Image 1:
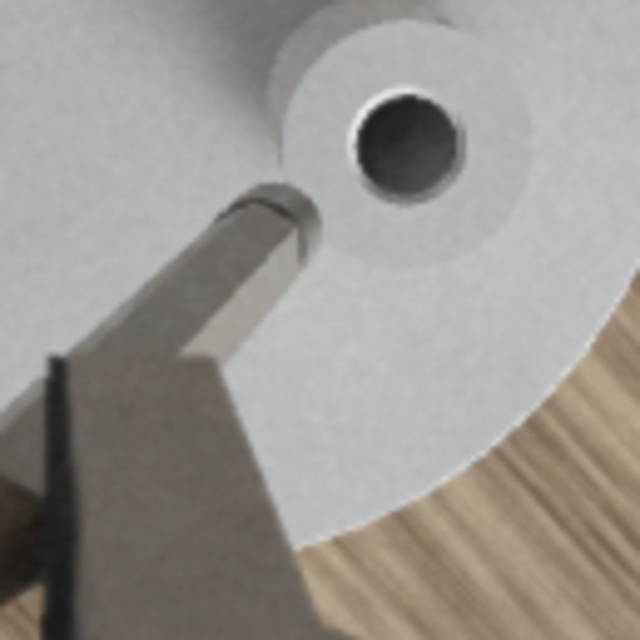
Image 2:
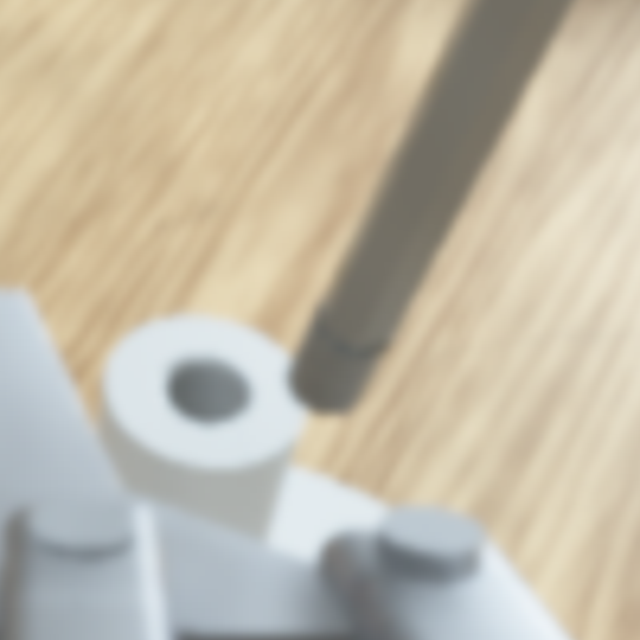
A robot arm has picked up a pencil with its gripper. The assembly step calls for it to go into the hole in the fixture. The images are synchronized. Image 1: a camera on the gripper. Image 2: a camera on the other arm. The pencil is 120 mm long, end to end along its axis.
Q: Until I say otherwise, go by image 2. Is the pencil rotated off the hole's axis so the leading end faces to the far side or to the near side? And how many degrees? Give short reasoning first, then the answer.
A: If it were straight, the pencil would be seen about 44° from end-on
It's seen about 37° from end-on
Its rear end leans 44 - 37 = 7° to the near side, so its leading end points to the far side
Answer: Far side, 7°
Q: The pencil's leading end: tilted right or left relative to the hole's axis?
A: Left
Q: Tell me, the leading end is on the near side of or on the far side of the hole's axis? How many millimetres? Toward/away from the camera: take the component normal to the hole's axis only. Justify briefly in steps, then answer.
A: Leading end at (321, 389), hole at (205, 389)
Gap along the axis ≈ 10.2 mm
Pushed straight in, it lands at (300, 459)
Its miss has a component of 43.3 px to the near side
Scale that way ≈ 7.59 px/mm
Offset = 43.3 / 7.59 = 5.7 mm
Answer: Near side, 5.7 mm
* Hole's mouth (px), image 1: (407, 146)
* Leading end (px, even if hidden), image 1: (275, 229)
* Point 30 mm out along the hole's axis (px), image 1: (439, 188)
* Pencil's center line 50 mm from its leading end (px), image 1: (169, 338)
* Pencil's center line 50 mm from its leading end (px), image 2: (503, 31)
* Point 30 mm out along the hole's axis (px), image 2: (259, 167)
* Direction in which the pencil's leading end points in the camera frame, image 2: [-0.07, 0.56, 0.82]
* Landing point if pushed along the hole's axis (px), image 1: (271, 213)
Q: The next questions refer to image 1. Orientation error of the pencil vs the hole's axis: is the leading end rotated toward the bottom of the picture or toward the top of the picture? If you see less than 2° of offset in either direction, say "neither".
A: neither
